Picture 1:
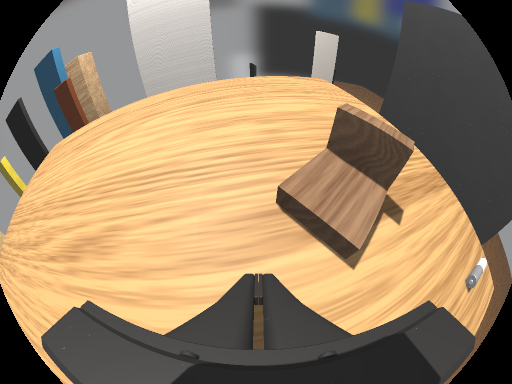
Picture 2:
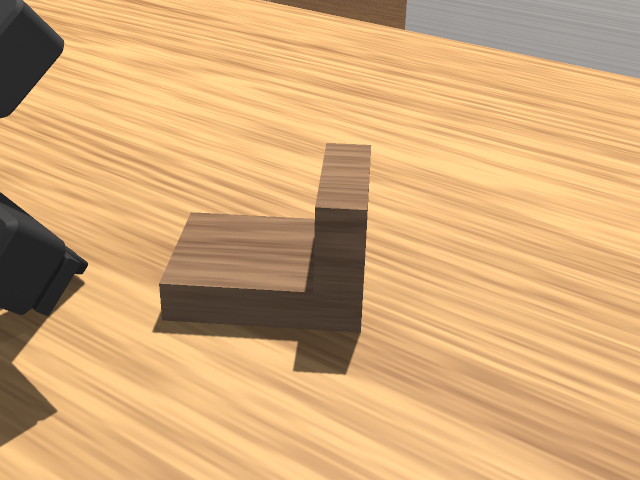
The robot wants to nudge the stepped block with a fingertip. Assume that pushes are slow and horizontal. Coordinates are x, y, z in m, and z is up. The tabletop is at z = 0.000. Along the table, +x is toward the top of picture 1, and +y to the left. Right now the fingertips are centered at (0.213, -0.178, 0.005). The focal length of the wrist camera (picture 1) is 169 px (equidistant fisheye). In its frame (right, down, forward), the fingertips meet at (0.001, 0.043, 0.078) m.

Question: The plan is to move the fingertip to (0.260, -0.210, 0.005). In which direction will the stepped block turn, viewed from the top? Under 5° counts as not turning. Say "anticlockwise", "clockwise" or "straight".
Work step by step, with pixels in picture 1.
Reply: The push goes from (258, 277) to (306, 200).
In picture 1, it goes mostly up.
The center of mass is at (352, 172). Projected to the push's height, it's at (346, 184).
The push's line passes left of the center of mass.
Pushing up, left of the center of mass, turns it clockwise.
Answer: clockwise

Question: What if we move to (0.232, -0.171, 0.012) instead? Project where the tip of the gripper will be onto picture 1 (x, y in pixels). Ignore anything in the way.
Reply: (244, 238)

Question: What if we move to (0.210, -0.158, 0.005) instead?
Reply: (219, 281)

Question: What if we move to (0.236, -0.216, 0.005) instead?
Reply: (322, 234)

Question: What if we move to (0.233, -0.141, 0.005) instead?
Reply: (195, 239)
